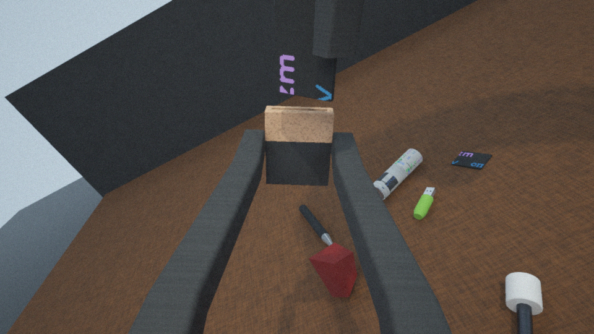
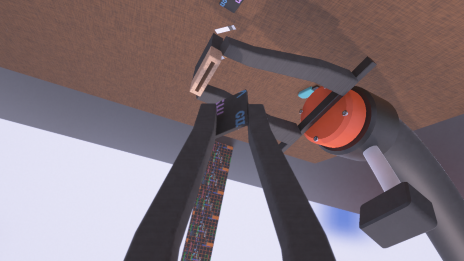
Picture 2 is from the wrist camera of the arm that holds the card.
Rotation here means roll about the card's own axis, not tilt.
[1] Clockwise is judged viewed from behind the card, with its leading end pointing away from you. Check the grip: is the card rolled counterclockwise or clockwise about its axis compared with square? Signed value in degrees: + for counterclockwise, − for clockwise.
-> 30
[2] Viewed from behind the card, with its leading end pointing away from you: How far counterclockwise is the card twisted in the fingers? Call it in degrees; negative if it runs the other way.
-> 30
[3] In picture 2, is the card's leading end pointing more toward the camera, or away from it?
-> Away
